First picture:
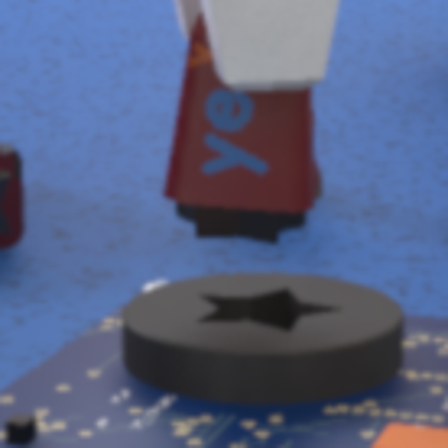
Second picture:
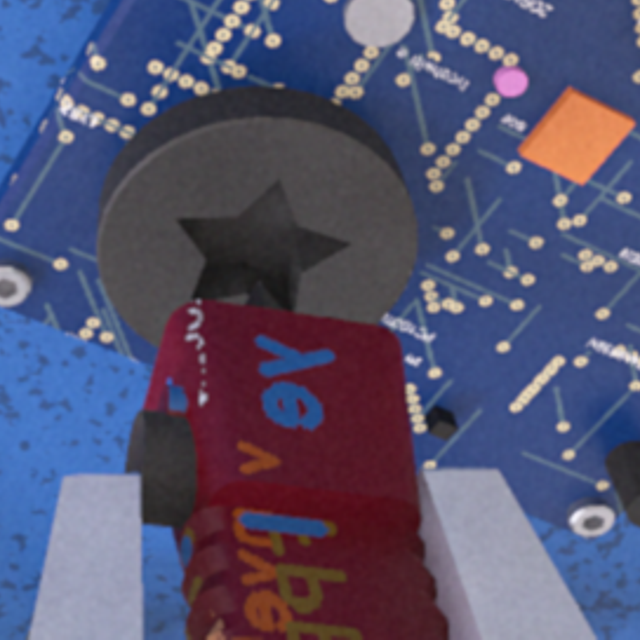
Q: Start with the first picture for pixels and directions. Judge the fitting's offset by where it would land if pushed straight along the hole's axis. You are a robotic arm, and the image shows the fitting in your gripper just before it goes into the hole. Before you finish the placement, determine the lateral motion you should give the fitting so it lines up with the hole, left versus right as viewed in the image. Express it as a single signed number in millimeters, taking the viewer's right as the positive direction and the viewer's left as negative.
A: +3.2 mm

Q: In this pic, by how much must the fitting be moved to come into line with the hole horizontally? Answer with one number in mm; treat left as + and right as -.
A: -3.2 mm

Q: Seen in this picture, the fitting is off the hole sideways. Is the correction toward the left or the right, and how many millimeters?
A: Toward the right, 3.2 mm

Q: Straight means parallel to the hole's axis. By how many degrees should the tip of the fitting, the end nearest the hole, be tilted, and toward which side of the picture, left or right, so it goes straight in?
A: 4° to the right
